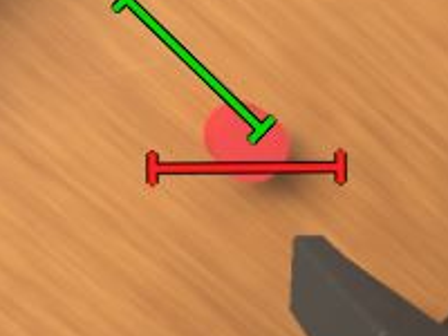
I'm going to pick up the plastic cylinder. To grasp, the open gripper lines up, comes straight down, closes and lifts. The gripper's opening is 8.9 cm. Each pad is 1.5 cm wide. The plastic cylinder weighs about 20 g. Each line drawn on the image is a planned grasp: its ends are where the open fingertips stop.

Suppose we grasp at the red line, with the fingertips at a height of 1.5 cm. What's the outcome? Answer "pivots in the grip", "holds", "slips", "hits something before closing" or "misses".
holds
